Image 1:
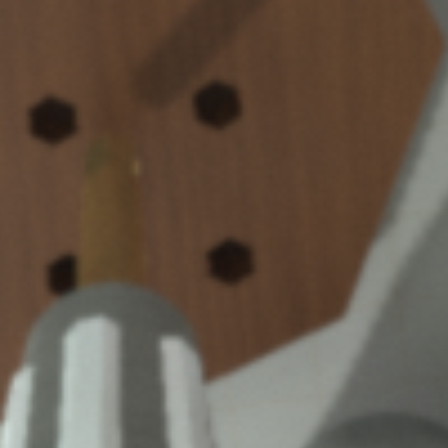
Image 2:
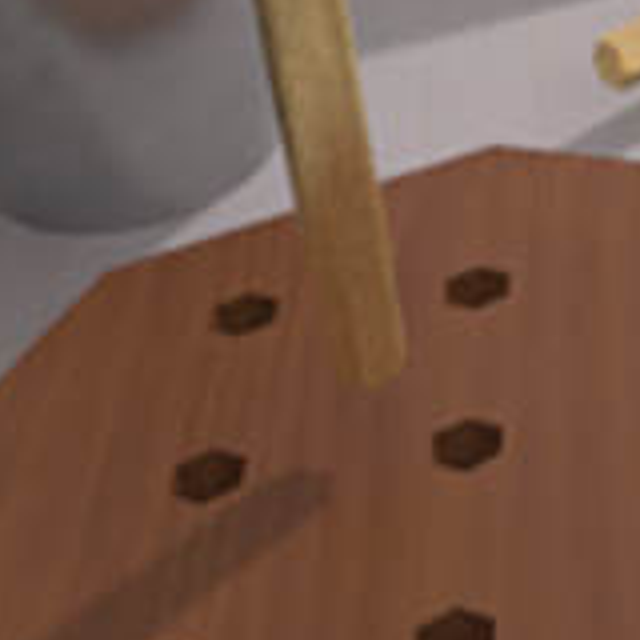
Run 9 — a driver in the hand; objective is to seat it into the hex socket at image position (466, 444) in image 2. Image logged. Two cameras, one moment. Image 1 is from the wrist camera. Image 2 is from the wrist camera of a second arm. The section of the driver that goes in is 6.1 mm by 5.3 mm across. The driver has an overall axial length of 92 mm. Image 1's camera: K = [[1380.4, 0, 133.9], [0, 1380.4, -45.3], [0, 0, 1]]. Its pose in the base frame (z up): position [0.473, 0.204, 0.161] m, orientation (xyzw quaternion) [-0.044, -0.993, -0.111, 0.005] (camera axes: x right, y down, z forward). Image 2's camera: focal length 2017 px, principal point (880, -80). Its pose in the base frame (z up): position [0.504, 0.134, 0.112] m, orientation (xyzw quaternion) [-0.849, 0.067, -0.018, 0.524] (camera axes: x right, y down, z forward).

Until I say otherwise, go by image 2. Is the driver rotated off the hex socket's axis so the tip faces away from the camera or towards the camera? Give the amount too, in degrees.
0 deg

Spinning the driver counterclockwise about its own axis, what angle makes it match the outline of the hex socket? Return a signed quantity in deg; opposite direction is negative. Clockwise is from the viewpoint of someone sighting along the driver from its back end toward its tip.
0

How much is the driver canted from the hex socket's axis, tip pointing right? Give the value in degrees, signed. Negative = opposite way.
0

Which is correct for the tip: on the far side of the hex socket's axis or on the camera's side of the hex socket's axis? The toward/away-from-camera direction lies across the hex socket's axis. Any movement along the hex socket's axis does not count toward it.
far side

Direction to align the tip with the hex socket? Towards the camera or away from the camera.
towards

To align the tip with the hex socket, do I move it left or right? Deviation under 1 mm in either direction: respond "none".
right

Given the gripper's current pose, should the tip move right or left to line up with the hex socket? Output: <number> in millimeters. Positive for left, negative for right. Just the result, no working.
-6.0
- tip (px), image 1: (111, 156)
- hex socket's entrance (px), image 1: (52, 120)
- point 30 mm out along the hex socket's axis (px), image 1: (40, 226)
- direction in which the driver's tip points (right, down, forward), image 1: [-0.02, -0.22, 0.98]
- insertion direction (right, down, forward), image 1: [-0.02, -0.22, 0.98]
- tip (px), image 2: (369, 368)
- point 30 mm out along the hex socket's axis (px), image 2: (409, 109)
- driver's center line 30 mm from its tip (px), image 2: (304, 23)
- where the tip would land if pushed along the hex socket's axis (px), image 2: (381, 430)
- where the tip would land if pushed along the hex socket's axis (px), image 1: (111, 138)
